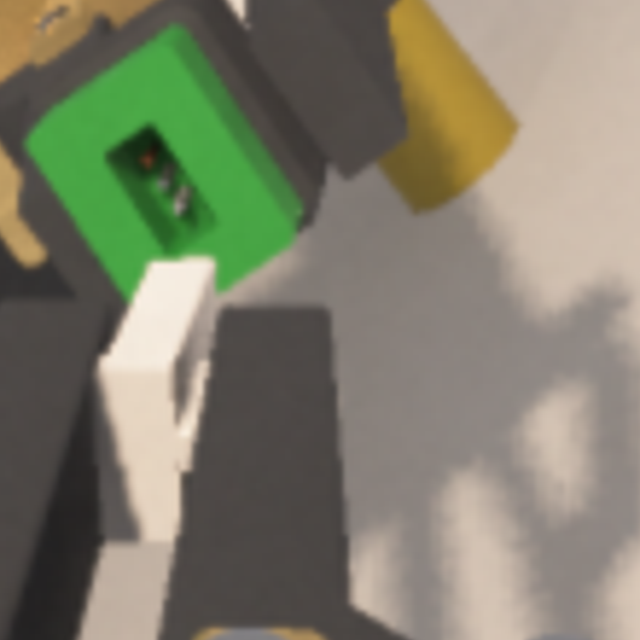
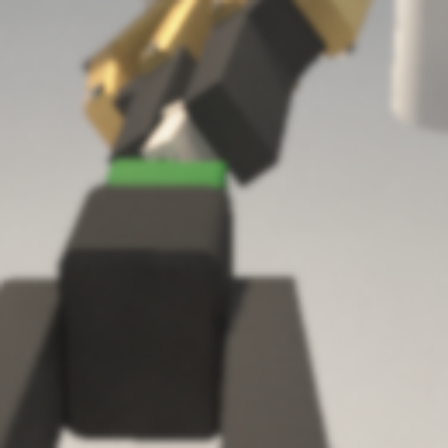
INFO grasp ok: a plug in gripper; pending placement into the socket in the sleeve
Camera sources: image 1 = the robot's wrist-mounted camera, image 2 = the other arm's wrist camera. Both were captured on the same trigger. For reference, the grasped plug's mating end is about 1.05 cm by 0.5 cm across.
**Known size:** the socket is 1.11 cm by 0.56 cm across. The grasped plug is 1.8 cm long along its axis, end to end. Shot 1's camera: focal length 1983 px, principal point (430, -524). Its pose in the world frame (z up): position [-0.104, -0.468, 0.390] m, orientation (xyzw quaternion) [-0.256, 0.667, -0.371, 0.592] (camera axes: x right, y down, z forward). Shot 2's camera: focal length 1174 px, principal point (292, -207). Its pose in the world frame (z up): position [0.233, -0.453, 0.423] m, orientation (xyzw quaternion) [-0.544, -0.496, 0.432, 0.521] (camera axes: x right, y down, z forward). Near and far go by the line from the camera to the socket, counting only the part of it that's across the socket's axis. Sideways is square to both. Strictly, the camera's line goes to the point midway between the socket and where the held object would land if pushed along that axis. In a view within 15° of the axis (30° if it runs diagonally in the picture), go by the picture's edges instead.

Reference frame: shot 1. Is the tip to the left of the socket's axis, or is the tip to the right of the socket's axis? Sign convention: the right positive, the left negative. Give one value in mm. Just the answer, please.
+6.5
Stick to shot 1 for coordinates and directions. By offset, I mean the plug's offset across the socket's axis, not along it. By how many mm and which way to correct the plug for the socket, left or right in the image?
6.5 mm left
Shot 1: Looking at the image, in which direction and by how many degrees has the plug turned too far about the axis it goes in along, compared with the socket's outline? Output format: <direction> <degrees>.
clockwise 31
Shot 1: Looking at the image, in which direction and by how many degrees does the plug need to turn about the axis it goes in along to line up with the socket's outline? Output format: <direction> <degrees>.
counterclockwise 31
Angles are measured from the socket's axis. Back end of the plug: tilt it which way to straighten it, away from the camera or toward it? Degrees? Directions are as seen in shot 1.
Toward the camera, 8°
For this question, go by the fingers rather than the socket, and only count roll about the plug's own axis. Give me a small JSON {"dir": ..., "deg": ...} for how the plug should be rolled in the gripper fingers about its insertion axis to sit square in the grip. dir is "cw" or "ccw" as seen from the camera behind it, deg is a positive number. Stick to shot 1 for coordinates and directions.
{"dir": "cw", "deg": 6}
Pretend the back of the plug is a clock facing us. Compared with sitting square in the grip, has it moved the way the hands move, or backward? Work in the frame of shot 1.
It has moved backward, 6°.
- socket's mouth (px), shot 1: (160, 189)
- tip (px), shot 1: (187, 325)
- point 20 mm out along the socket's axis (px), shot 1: (122, 265)
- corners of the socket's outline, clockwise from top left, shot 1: (100, 155), (152, 120), (221, 224), (169, 259)
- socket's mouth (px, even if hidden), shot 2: (170, 235)
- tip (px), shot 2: (170, 174)
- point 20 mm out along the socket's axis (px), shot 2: (188, 164)
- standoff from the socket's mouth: 26.9 mm
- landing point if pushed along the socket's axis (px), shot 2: (142, 270)
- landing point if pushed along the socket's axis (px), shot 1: (228, 214)
